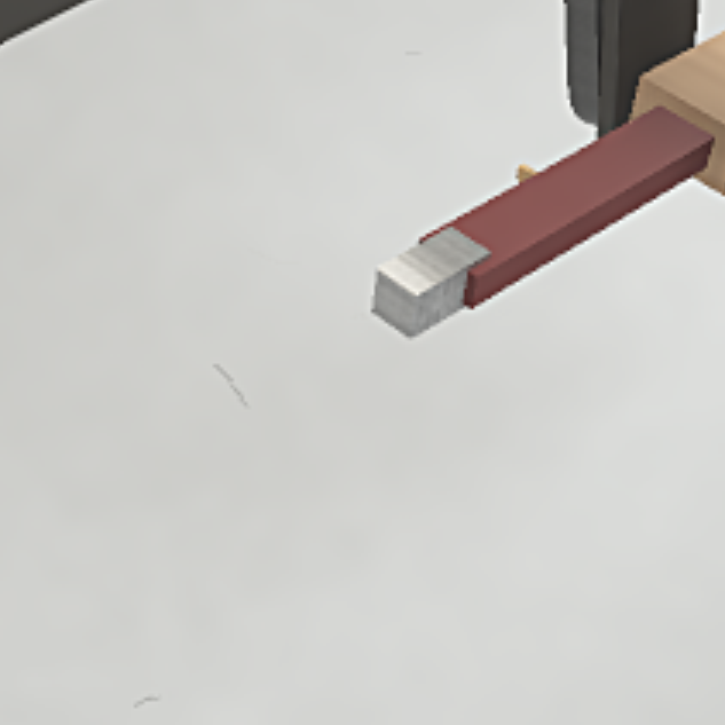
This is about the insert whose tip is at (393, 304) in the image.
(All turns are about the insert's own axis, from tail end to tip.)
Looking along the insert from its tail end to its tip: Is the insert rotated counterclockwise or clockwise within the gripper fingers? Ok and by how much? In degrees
Counterclockwise, 11°
